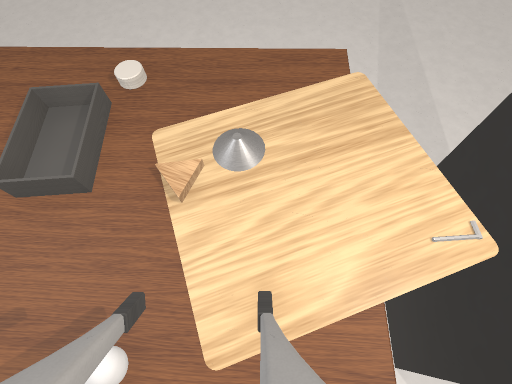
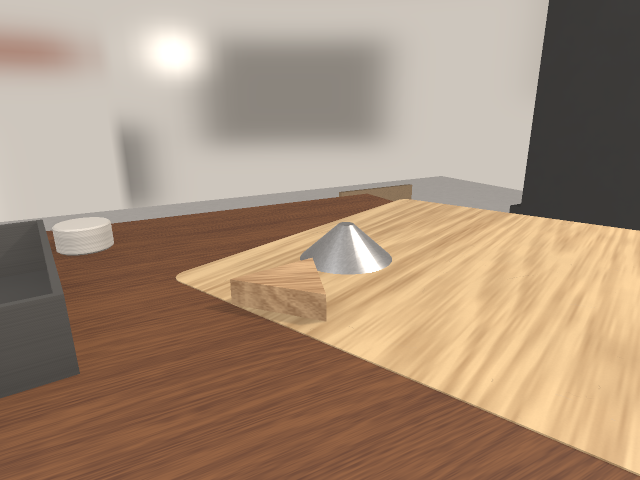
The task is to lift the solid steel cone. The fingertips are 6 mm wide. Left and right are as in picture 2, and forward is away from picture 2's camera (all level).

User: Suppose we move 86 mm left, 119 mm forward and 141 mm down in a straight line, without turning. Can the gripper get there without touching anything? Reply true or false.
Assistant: true
